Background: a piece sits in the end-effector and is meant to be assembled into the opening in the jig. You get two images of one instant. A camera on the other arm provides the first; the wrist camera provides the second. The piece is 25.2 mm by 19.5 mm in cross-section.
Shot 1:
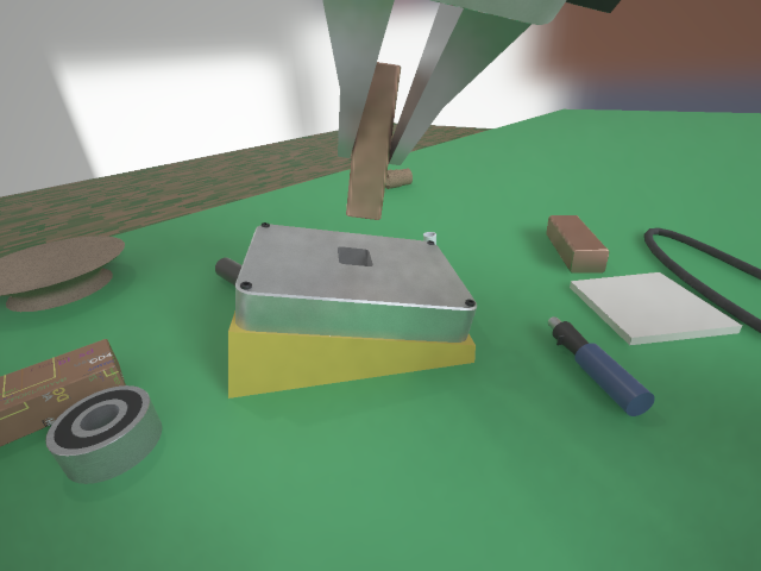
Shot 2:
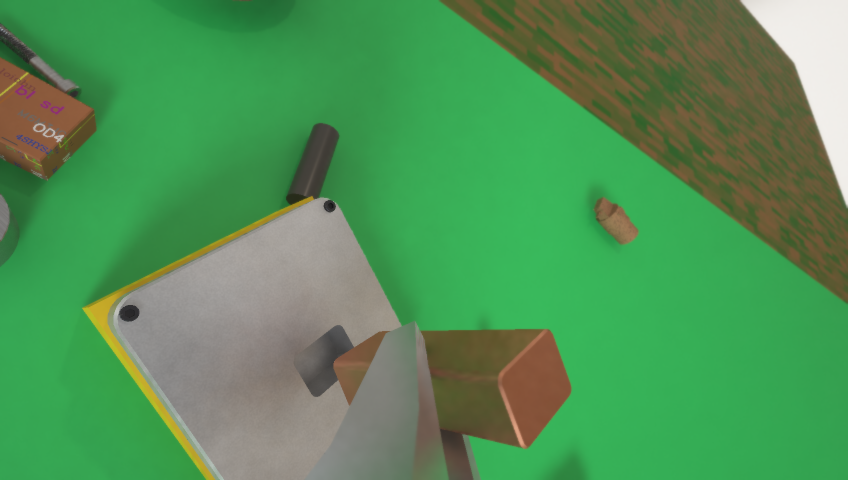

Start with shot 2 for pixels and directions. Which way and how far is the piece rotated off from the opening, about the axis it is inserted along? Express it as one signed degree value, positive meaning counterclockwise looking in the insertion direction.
-8°
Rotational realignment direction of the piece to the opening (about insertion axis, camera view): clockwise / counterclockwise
counterclockwise
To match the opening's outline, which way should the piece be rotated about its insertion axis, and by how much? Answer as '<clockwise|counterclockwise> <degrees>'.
counterclockwise 8
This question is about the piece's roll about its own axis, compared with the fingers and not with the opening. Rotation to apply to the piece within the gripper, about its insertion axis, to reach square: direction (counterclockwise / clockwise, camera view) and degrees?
counterclockwise, 8°
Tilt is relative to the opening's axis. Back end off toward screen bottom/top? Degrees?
Toward screen top, 2°
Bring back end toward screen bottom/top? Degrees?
Toward screen bottom, 2°
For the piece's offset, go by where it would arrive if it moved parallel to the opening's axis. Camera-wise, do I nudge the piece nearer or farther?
nearer
